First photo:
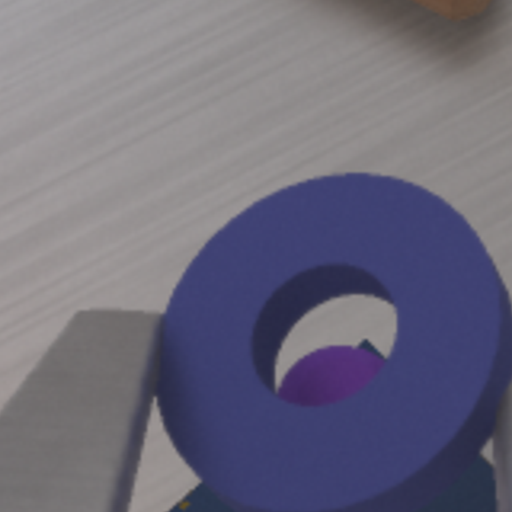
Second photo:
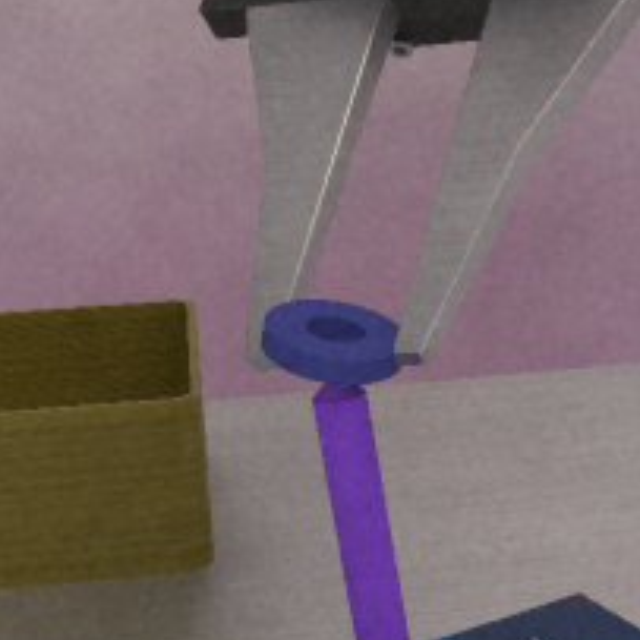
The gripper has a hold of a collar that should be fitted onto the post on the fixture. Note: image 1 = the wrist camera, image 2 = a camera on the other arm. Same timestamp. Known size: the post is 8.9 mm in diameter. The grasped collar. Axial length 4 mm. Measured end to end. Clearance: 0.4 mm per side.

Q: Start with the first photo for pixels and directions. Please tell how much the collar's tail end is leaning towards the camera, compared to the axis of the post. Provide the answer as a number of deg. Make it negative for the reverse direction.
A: -1
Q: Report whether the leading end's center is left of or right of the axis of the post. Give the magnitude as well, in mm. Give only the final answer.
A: 0.0 mm
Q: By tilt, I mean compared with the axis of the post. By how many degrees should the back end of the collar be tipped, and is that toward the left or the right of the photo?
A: 21°, toward the right.
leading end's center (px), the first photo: (345, 363)
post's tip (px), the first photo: (342, 398)
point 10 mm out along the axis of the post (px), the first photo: (348, 335)
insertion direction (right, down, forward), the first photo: [-0.05, 0.60, 0.80]
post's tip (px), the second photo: (337, 385)
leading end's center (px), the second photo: (331, 353)
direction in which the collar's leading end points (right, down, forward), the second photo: [-0.20, 0.90, 0.38]
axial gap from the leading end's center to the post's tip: 5.5 mm
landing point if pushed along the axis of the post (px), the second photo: (337, 386)
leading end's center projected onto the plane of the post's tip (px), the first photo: (342, 396)
